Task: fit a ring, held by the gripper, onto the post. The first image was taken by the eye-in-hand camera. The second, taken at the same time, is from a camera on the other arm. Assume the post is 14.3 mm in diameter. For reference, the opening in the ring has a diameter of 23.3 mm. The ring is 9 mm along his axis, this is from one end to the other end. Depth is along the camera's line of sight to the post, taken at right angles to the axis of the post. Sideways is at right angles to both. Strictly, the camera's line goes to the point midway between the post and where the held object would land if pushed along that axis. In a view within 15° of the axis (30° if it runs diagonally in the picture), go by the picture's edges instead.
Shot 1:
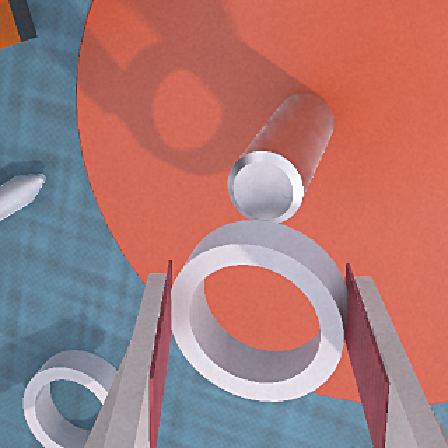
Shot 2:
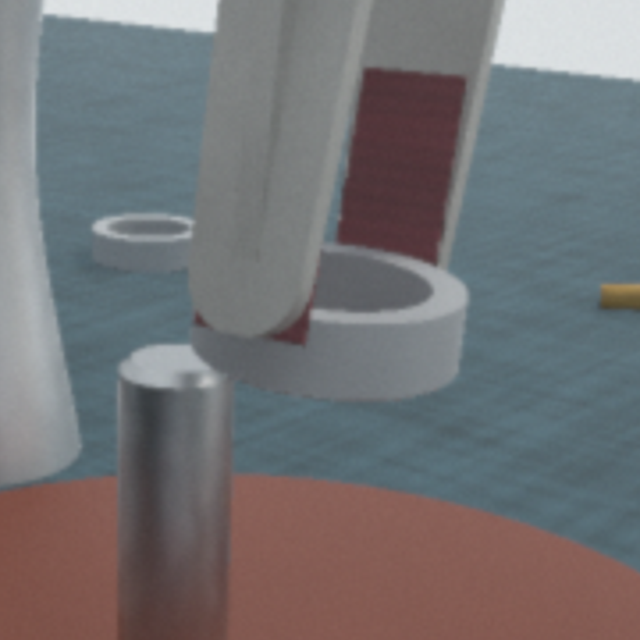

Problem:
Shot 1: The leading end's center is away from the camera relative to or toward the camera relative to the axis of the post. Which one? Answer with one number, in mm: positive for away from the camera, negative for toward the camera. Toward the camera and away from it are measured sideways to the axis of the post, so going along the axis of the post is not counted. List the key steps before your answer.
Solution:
Shot 1: leading end at (264, 296), post at (263, 191)
Shot 2: leading end at (323, 353), post at (177, 357)
Let g be the gap along the axis, d the offset away from shot 1's camera, and s the offset to the right in shot 1
s ≈ 8.8 mm
In shot 1 it looks 16.1 mm out along the axis: 0.42 g + 0.9 d - 0.07 s = 16.1
In shot 2 it looks 0.8 mm out along the axis: 0.95 g - 0.25 d + 0.17 s = 0.8
Solving: g = 3.7 mm, d = 16.8 mm
Answer: 16.8
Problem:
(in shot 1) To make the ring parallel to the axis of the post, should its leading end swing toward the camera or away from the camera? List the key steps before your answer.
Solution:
Leading end at (264, 296)
10 mm back along its center line: (251, 328)
If it were straight, that would be at (251, 325)
The difference has a component of 3.3 px away from the camera
At about 5.04 px/mm, that's 3.3 / 5.04 = 0.7 mm
Its rear end leans asin(0.7 / 10) = 4° that way, so its leading end points toward the camera
Answer: Away
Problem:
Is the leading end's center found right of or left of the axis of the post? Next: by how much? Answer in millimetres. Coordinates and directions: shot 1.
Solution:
Right, 8.8 mm
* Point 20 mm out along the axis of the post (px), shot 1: (235, 237)
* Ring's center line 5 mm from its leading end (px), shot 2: (327, 312)
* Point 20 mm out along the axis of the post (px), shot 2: (179, 196)
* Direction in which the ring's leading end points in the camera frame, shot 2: [-0.07, 0.95, 0.32]
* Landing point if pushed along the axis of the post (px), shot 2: (321, 382)
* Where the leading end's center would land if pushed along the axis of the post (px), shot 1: (268, 286)
